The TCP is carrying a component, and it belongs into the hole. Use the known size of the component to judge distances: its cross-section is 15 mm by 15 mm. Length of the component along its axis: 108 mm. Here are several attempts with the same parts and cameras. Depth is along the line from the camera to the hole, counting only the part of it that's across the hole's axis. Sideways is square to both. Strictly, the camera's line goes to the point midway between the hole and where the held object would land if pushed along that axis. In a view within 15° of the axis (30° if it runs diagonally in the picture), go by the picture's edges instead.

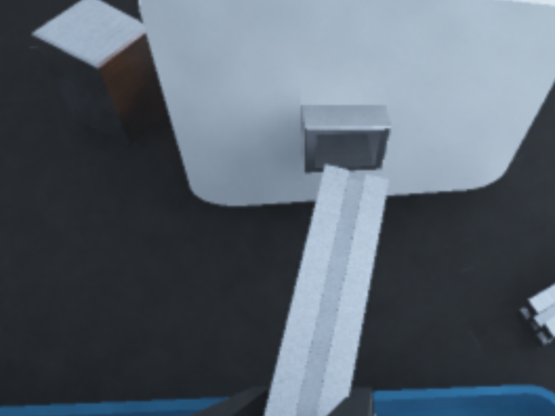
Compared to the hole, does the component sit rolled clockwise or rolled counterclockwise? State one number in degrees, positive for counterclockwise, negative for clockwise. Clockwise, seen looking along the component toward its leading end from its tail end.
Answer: -0.8
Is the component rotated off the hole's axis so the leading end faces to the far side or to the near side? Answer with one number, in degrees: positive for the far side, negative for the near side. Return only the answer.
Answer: 0.0
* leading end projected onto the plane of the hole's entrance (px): x=347, y=154

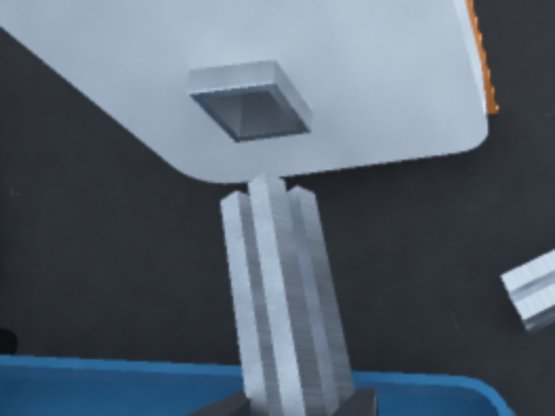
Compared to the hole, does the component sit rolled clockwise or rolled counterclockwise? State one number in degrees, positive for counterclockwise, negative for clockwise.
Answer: 23.0
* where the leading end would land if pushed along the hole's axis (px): x=273, y=142

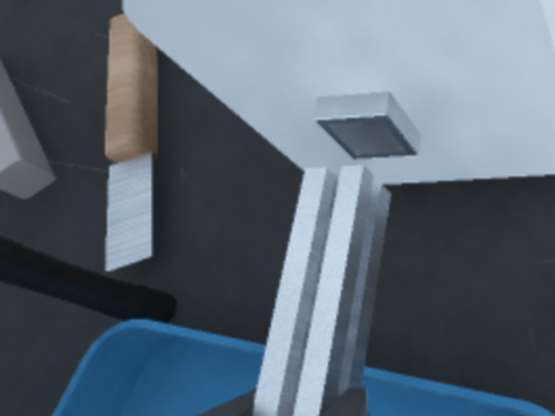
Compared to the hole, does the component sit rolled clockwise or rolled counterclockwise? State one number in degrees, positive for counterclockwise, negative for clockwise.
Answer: -0.4
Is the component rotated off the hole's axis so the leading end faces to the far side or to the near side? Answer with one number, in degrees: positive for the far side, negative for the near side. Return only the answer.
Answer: 0.0
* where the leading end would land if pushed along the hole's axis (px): x=359, y=129
